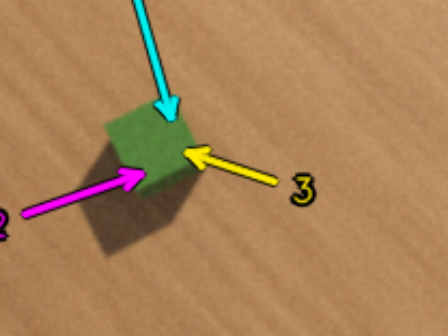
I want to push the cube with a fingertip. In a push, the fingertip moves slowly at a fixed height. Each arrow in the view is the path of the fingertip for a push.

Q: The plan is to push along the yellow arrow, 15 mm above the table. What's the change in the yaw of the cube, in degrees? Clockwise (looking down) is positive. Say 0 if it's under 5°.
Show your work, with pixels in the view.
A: The push goes from [274, 181] to [188, 152].
In the view, it goes mostly left.
The center of mass is at [155, 146].
The push's line passes through the center of mass.
Pushing left, through the center of mass, slides it with almost no turn.
Answer: 0
